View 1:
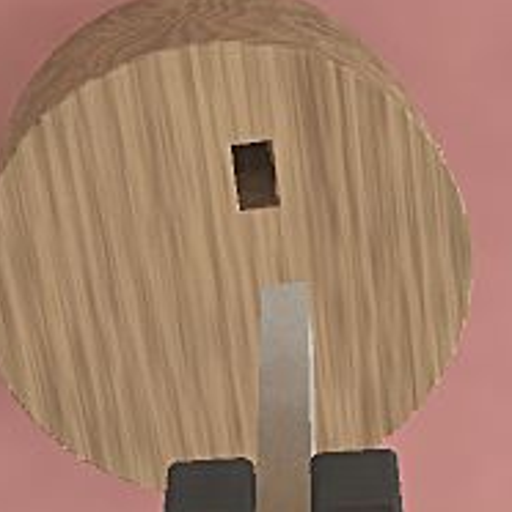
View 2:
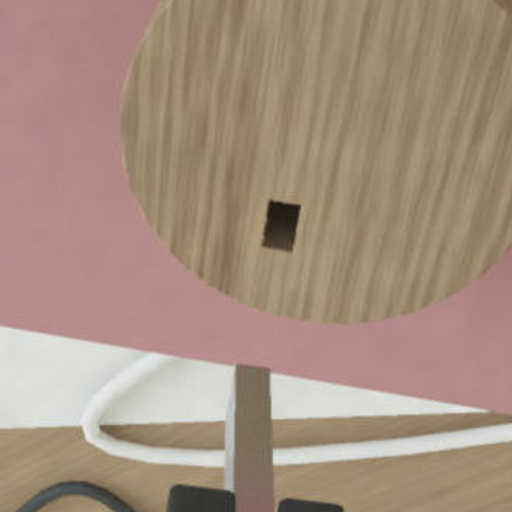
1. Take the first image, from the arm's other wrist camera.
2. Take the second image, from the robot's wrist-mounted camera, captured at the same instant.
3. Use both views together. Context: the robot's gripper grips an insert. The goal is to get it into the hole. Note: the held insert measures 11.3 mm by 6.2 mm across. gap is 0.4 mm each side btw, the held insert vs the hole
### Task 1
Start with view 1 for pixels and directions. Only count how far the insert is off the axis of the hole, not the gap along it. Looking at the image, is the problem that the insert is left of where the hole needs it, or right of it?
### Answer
It's right of it.

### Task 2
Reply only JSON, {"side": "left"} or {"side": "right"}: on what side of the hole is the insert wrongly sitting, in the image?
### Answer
{"side": "right"}

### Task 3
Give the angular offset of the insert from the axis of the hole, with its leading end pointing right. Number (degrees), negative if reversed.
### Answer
6.2

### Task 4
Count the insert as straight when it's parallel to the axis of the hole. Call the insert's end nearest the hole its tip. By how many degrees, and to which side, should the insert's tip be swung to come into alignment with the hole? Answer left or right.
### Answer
6.2 degrees, left

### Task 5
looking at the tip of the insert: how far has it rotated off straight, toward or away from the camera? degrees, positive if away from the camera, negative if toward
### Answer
-7.0°

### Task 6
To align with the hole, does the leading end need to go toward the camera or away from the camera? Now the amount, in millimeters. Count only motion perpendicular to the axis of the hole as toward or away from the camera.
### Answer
0.4 mm toward

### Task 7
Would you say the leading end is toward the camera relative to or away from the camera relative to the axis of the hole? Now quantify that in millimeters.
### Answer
0.4 mm away

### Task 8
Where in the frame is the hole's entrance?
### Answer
(255, 176)

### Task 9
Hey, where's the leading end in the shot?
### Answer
(288, 317)

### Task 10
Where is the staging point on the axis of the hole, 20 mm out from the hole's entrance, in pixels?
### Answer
(263, 218)

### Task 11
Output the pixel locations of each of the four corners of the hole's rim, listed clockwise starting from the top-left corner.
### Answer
(230, 146), (271, 140), (279, 205), (239, 211)

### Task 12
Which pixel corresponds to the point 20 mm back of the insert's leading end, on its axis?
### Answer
(287, 404)

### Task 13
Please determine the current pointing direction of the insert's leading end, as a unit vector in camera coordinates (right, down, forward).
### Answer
[0.00, -0.54, 0.84]

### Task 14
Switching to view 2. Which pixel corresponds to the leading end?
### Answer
(247, 392)

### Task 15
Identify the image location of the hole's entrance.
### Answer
(281, 227)

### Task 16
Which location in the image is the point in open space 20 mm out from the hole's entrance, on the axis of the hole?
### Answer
(271, 279)

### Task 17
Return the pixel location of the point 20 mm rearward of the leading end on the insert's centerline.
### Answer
(247, 459)

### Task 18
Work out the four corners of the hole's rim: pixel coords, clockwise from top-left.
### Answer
(269, 200), (301, 205), (292, 252), (261, 247)

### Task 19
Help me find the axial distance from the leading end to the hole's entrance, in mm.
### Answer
56.5

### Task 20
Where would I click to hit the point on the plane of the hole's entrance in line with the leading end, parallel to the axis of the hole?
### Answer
(278, 224)

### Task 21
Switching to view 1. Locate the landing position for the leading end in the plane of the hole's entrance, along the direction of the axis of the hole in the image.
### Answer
(259, 177)
